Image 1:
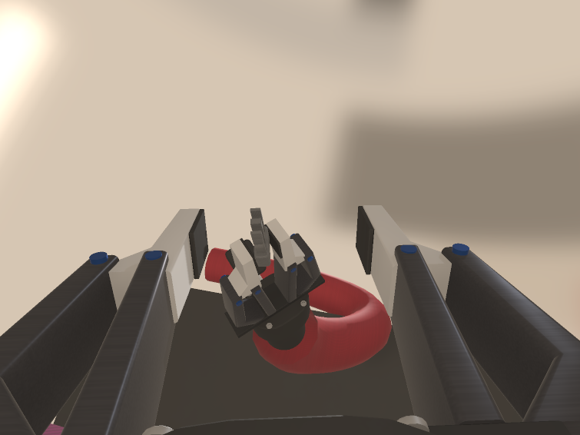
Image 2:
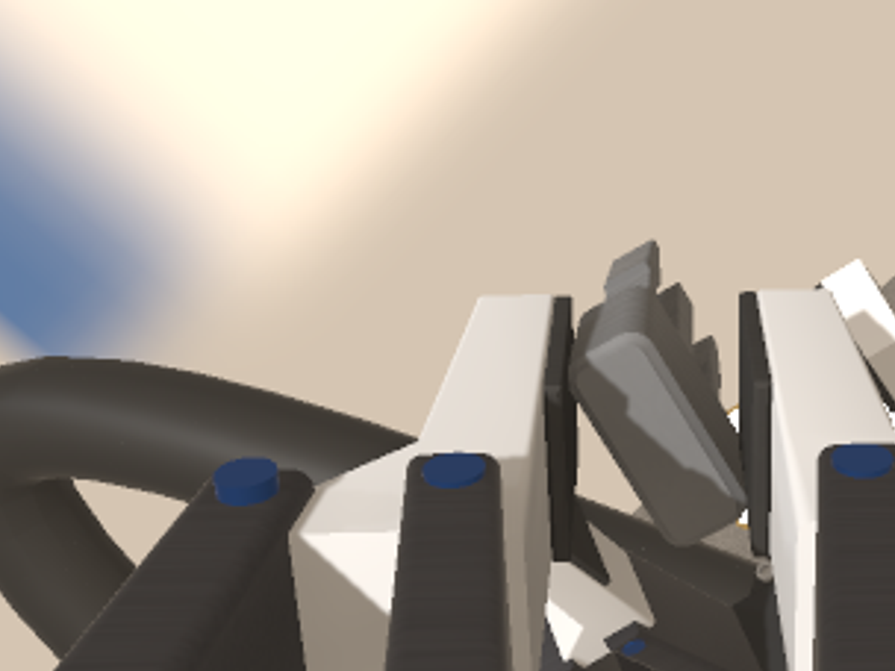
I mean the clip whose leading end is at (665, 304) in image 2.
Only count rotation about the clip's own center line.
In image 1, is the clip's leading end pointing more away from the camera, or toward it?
toward
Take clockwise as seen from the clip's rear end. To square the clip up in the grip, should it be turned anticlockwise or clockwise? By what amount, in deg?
clockwise, 29°
